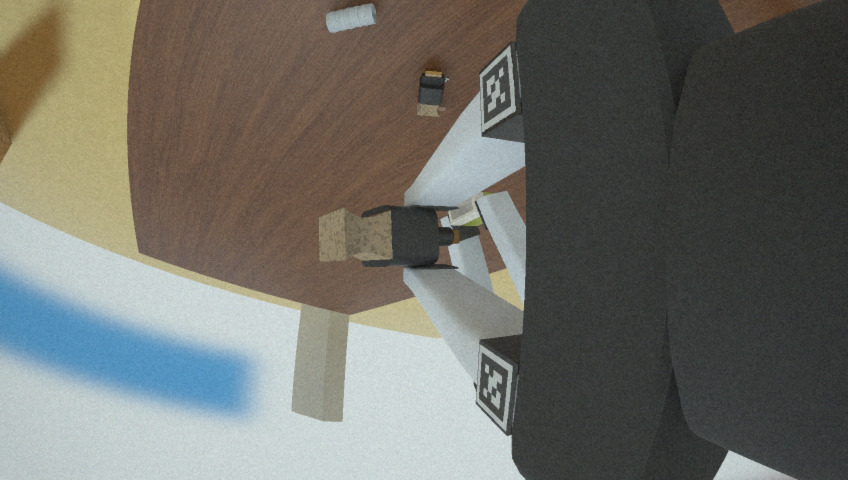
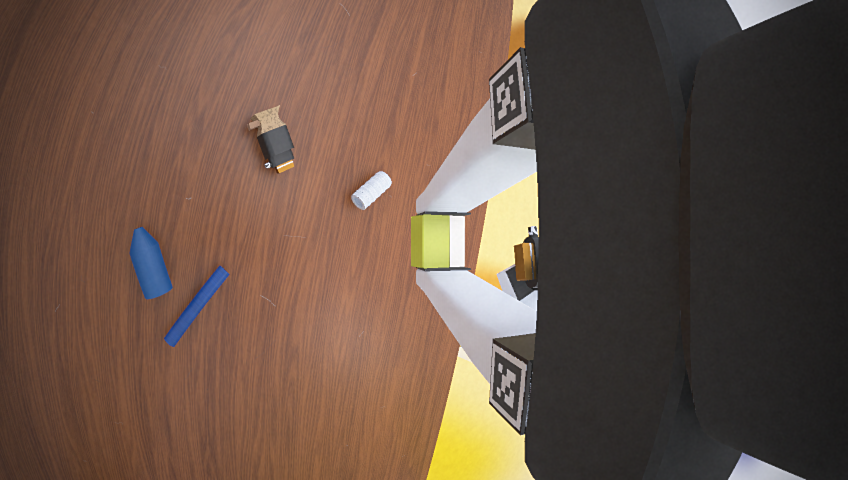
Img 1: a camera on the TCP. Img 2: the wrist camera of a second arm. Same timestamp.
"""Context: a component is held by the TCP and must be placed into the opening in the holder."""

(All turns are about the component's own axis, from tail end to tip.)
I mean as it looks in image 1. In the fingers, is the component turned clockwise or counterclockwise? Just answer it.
counterclockwise
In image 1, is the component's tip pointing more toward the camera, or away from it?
away
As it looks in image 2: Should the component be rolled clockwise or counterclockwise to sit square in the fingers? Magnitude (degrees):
counterclockwise, 5°
